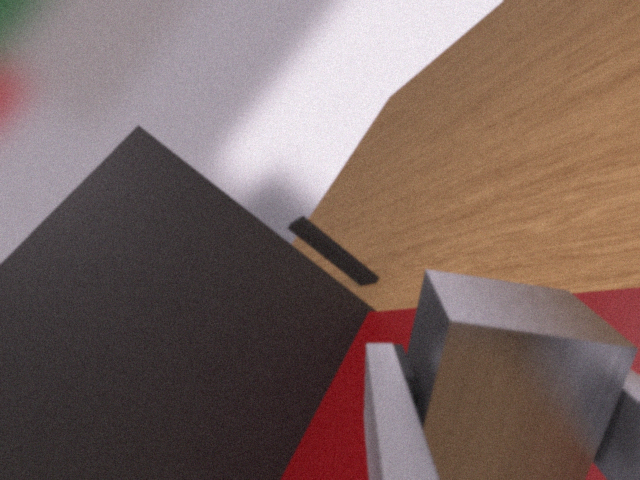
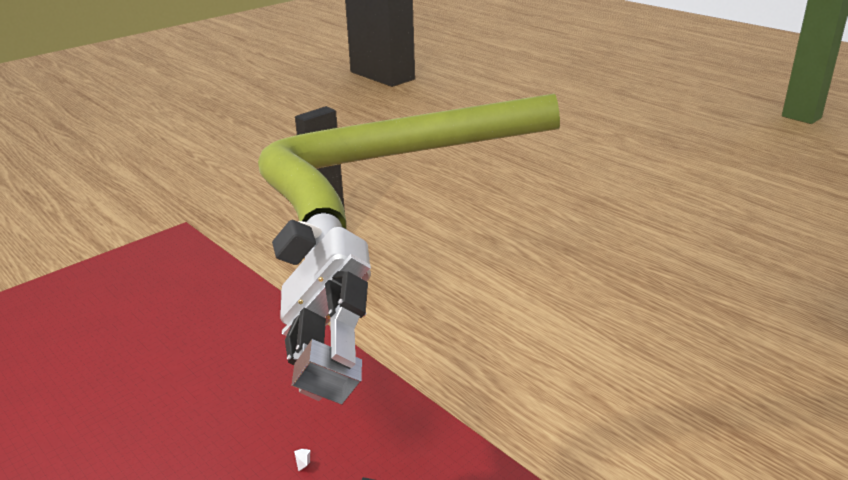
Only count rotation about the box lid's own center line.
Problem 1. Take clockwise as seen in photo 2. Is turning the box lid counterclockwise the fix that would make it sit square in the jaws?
no

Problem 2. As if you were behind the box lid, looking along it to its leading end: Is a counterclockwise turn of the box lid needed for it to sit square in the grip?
yes

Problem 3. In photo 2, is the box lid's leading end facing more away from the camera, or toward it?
toward
